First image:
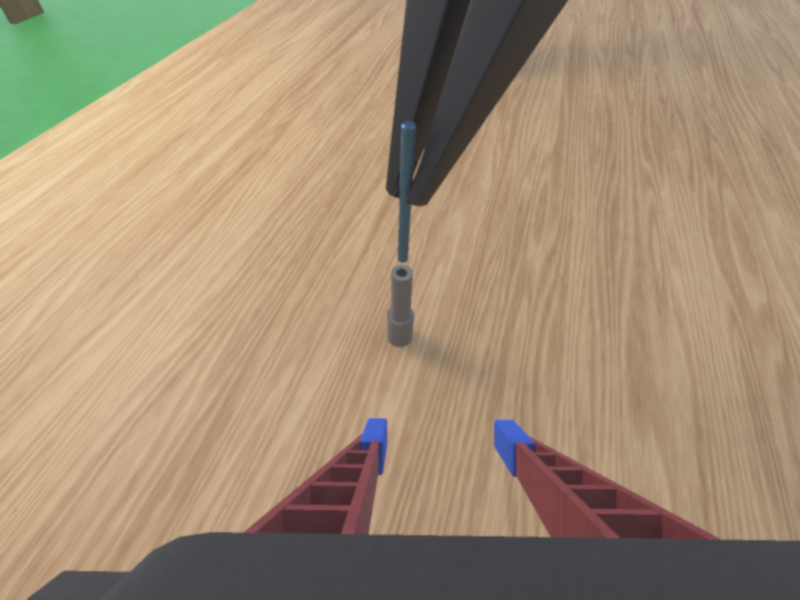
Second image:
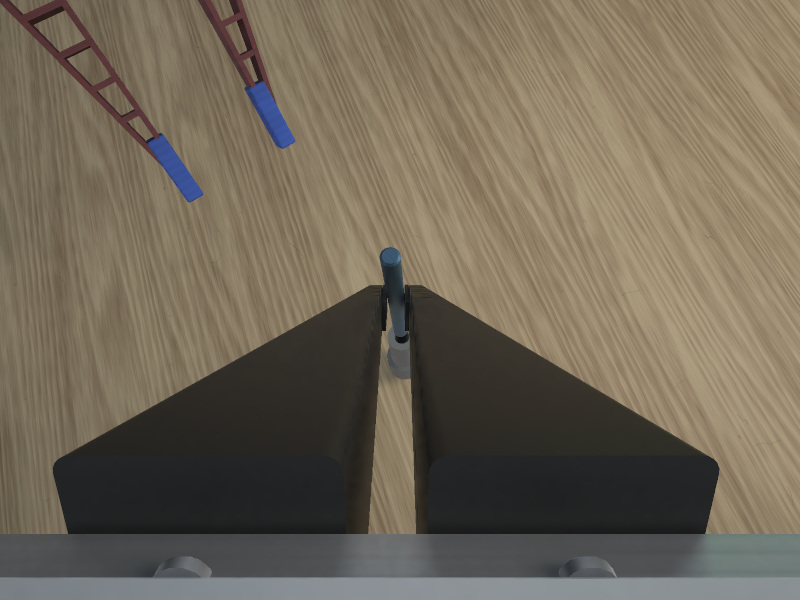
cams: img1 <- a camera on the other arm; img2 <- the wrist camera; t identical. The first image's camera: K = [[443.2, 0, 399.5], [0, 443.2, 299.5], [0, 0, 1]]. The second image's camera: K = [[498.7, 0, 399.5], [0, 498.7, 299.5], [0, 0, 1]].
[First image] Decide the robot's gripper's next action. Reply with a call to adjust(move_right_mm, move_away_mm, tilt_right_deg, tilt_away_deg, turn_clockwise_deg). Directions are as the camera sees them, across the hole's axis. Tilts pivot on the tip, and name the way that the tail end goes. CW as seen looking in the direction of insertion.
adjust(-0.1, 0.1, 0, 0, 0)
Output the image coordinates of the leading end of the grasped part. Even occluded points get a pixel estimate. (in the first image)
(402, 259)
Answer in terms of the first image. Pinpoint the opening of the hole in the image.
(402, 272)
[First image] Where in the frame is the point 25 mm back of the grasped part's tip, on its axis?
(404, 218)
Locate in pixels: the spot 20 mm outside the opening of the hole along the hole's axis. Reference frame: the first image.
(403, 242)
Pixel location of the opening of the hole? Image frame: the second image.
(401, 336)
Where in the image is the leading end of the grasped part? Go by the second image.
(400, 330)
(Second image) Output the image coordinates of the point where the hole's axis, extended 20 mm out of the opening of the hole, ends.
(399, 322)
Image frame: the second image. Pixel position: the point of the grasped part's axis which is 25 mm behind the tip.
(397, 310)
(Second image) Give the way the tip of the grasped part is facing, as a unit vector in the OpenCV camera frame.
[0.04, 0.32, 0.95]
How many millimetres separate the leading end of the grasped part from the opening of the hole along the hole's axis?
8.7 mm
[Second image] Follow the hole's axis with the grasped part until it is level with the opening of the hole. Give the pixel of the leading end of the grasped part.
(401, 336)
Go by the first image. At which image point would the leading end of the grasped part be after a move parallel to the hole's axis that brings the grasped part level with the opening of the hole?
(402, 272)
